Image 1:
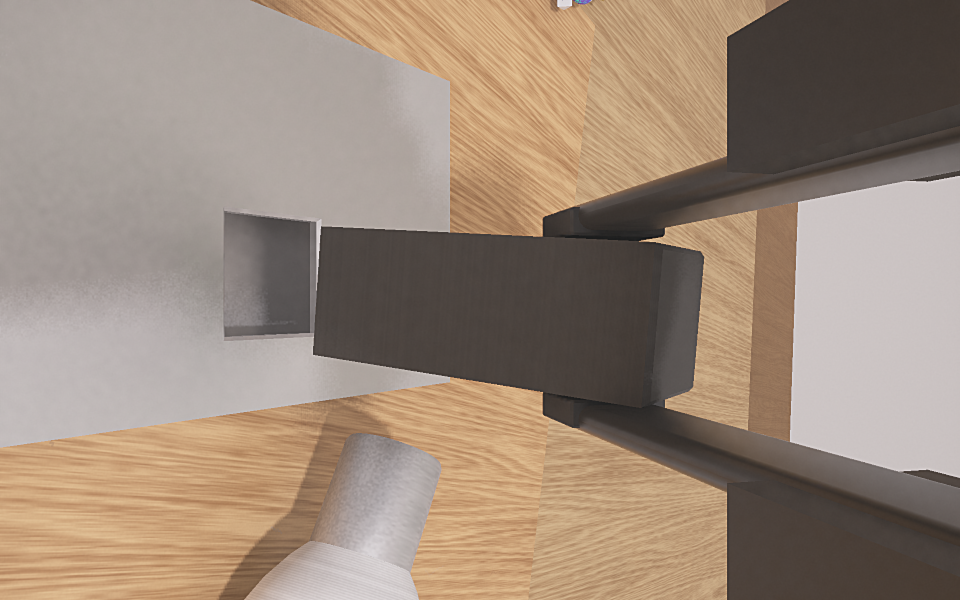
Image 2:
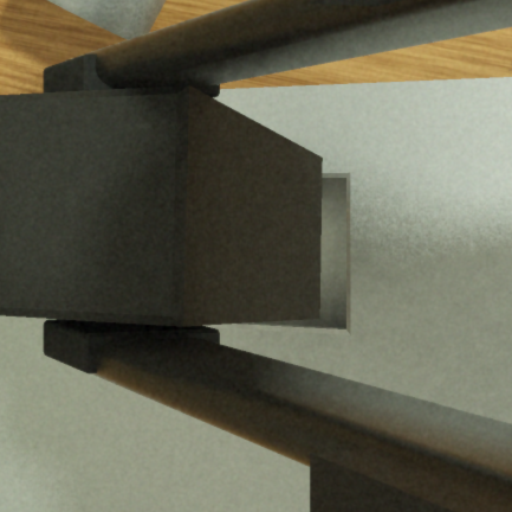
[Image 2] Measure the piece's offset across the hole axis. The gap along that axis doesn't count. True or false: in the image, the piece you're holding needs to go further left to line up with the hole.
True
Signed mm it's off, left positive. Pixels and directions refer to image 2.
-1 mm
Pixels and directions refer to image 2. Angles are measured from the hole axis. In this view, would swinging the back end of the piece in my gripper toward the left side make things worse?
Yes
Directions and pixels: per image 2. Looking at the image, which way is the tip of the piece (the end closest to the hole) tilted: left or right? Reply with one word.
right
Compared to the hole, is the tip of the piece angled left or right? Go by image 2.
Right.
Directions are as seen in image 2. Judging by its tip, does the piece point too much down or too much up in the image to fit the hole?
down
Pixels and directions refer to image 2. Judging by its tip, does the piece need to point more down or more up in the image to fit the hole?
up
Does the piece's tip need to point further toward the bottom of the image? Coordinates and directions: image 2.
No
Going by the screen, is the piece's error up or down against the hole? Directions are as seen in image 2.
The error is up on the screen.
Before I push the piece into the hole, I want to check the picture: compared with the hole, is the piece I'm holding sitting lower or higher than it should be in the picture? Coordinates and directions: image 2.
higher
